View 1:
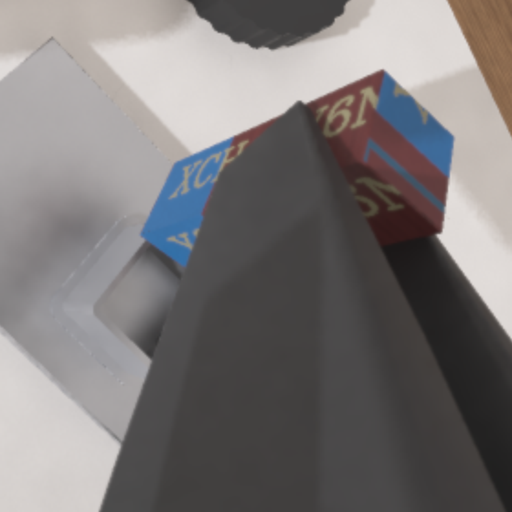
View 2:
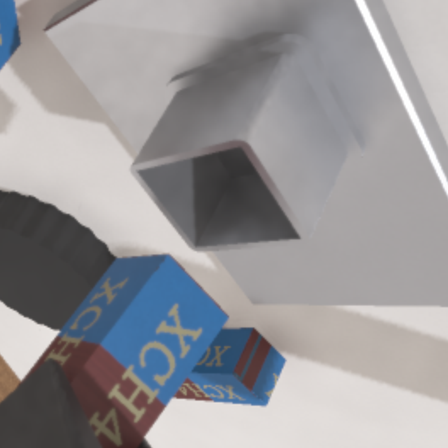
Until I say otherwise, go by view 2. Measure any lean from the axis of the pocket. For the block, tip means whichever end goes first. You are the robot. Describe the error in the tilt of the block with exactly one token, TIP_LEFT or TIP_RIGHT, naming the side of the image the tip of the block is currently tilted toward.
TIP_RIGHT
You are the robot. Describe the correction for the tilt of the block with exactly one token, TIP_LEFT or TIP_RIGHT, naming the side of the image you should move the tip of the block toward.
TIP_LEFT
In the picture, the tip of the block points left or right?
right
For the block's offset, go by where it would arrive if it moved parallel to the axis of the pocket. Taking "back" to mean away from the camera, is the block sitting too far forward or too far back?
too far back
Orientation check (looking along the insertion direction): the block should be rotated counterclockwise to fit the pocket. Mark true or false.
False
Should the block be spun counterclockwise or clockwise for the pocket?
Clockwise
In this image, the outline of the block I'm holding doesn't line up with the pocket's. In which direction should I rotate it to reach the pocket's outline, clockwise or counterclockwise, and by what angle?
Clockwise, 11°.
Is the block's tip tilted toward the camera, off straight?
Yes.
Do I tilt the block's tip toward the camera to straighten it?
No.
